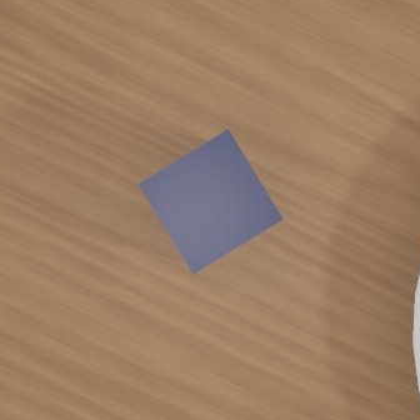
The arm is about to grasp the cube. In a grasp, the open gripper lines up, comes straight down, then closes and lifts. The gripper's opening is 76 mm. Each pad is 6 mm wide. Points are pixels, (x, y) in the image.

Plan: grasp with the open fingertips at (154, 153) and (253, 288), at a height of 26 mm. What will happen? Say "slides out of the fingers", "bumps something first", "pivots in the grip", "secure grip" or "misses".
secure grip
